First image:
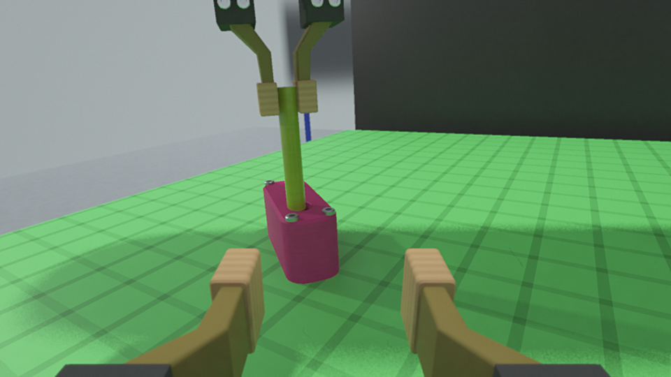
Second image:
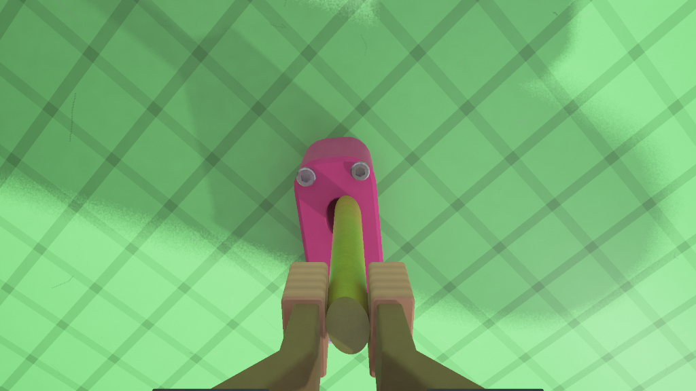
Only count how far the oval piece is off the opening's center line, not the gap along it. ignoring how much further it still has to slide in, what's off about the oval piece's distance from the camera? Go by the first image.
it's too close

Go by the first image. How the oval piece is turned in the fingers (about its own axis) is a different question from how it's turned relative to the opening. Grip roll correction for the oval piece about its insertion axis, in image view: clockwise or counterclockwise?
clockwise

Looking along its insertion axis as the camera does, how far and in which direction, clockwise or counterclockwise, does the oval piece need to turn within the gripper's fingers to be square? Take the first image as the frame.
It needs to turn 8° clockwise in the fingers.

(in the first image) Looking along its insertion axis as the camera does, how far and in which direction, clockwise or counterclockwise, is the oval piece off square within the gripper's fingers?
It's 8° counterclockwise off square in the fingers.

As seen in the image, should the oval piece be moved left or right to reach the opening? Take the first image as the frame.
Right
